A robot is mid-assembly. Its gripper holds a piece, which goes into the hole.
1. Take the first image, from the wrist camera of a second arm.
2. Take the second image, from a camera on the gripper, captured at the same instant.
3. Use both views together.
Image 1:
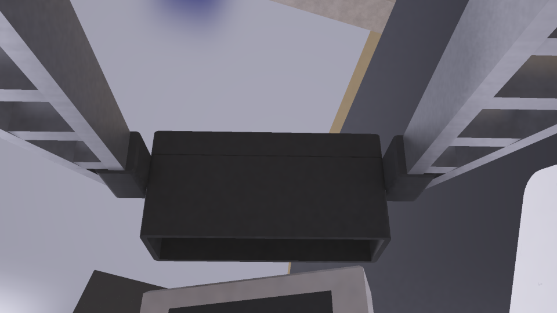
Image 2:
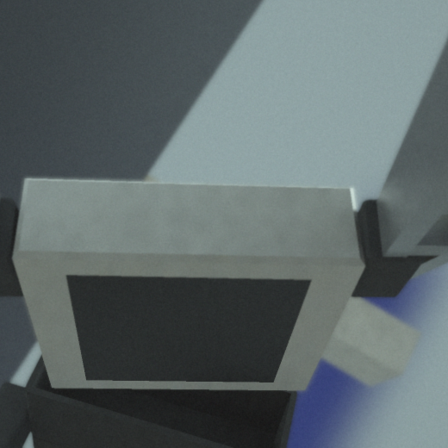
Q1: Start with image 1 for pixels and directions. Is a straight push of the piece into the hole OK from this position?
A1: Not yet. Tilt the piece's back end 10 deg away from the camera, pivoting on its leading end. Roll it 17 deg clockwise, as seen from its back end. Move the piece 1.7 mm right and 3.2 mm towards the camera. Then guide it straight in.
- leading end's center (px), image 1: (257, 289)
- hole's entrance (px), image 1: (265, 250)
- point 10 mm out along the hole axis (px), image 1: (265, 295)
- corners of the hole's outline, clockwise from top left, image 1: (146, 237), (384, 239), (371, 261), (159, 259)
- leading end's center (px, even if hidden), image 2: (180, 357)
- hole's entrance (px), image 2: (163, 390)
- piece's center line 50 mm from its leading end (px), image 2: (191, 218)
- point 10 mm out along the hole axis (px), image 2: (167, 363)
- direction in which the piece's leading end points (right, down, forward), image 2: [-0.06, 0.55, 0.83]
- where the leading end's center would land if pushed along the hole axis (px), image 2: (176, 379)
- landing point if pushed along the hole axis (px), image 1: (258, 254)
